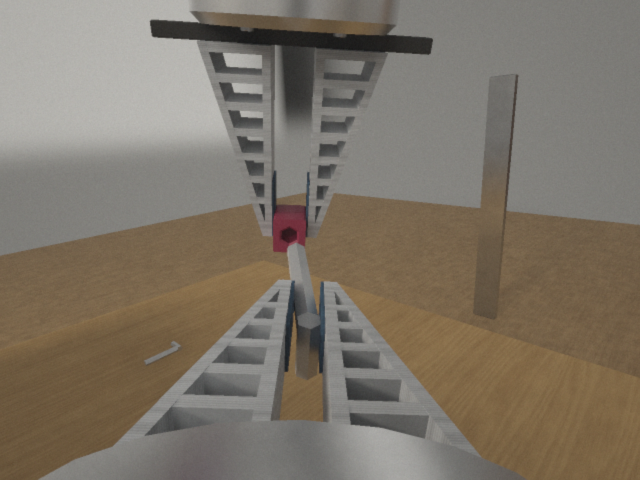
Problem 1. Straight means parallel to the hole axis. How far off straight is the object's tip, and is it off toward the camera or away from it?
6°, toward the camera

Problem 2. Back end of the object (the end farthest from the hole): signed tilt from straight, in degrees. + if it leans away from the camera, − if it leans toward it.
6°

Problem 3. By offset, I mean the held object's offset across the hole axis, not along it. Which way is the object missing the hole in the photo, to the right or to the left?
It's missing it to the right.

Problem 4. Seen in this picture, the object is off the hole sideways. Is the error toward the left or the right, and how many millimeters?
Toward the right, 3 mm

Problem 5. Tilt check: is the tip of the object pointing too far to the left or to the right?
left

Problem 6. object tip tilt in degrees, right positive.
-6

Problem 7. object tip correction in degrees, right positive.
6

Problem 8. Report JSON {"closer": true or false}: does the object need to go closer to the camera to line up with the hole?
{"closer": false}

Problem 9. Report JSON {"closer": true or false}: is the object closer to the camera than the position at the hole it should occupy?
{"closer": true}
